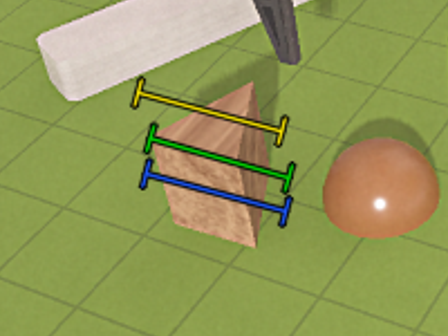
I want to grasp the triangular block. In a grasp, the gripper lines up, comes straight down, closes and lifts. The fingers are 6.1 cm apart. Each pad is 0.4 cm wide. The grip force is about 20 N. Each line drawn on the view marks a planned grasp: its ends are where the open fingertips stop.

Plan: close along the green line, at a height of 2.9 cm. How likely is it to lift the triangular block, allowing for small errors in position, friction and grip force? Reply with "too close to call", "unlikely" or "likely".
likely
